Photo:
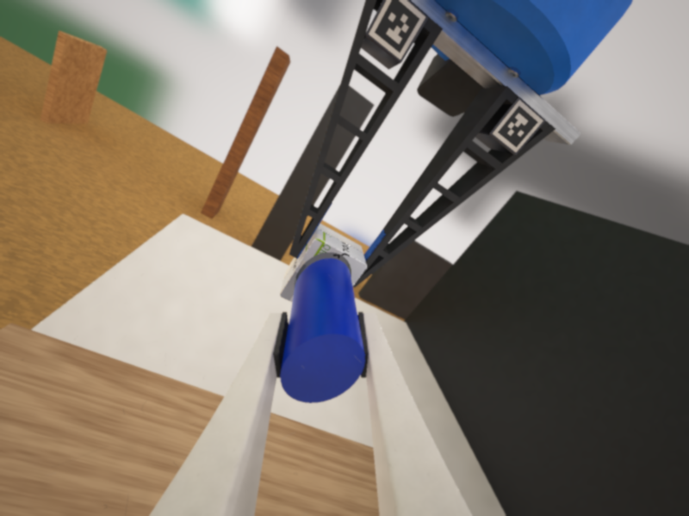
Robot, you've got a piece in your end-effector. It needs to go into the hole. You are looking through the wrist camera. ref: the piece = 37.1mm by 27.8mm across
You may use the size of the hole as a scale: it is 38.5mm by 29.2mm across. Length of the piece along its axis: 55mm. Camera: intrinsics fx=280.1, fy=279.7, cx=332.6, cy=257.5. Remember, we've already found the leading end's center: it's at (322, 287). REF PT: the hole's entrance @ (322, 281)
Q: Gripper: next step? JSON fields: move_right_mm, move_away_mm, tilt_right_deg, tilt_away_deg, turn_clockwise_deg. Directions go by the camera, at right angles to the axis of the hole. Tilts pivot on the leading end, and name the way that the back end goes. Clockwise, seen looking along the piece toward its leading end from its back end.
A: {"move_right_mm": 0.1, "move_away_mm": 0.1, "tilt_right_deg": 0, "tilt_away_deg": 1, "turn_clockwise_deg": 0}
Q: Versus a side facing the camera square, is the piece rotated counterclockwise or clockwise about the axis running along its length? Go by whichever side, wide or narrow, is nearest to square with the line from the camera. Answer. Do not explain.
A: Clockwise
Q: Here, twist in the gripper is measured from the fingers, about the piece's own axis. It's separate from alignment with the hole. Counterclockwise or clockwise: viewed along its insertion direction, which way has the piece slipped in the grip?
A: It has slipped clockwise in the grip.
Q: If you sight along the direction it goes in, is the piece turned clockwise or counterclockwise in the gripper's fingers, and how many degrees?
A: Clockwise, 31 degrees
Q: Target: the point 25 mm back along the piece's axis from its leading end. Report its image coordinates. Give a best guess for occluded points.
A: (322, 317)
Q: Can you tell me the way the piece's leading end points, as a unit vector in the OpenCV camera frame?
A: [-0.03, -0.45, 0.89]
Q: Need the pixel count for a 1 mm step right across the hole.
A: 1.8
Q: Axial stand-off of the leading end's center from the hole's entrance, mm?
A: 5.7 mm
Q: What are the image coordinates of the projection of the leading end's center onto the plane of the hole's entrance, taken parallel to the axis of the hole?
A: (322, 281)
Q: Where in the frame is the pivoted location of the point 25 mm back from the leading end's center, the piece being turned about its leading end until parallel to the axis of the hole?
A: (322, 317)
